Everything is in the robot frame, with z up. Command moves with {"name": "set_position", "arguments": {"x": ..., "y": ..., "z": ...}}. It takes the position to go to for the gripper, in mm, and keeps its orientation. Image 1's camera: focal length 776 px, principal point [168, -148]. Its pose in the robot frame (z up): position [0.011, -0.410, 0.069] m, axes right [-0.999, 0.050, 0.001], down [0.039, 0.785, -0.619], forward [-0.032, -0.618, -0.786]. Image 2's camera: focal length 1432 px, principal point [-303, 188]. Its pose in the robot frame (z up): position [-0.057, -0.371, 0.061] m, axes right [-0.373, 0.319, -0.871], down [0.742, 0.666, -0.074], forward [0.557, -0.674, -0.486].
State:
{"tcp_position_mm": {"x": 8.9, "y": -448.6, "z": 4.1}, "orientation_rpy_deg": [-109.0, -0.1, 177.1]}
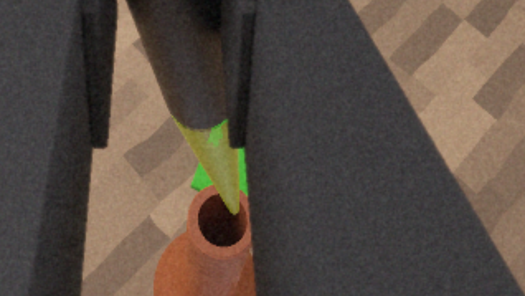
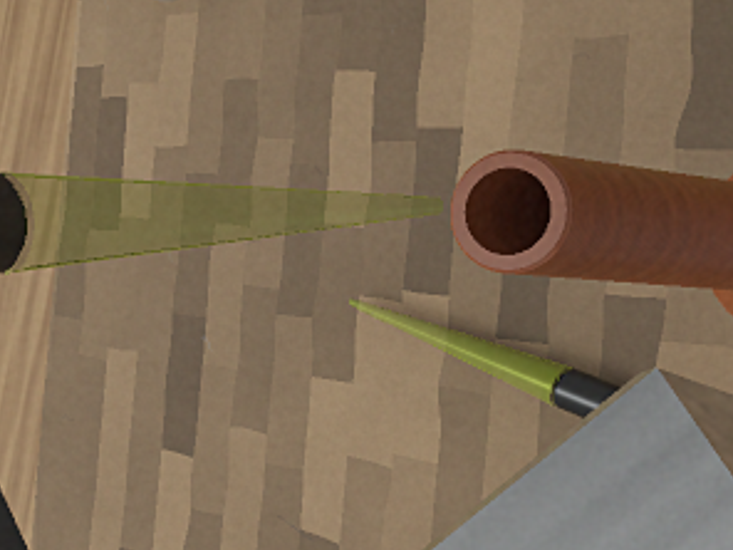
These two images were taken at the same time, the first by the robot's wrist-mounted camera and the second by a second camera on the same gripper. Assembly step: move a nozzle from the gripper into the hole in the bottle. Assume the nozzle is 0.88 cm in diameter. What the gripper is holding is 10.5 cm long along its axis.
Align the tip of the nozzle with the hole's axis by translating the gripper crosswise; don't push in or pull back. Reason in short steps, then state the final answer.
Now at {"x": 8.9, "y": -448.6, "z": 4.1}
Move by {"x": 1.0, "y": -1.7, "z": 0.0}
x: 8.9 + 1.0 = 9.9
y: -448.6 - 1.7 = -450.3
z: 4.1 + 0.0 = 4.1
Answer: {"name": "set_position", "arguments": {"x": 9.9, "y": -450.3, "z": 4.1}}
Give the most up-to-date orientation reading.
[-109.0, -0.1, 177.1]
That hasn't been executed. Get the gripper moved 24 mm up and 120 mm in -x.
{"name": "set_position", "arguments": {"x": -111.1, "y": -448.6, "z": 28.1}}
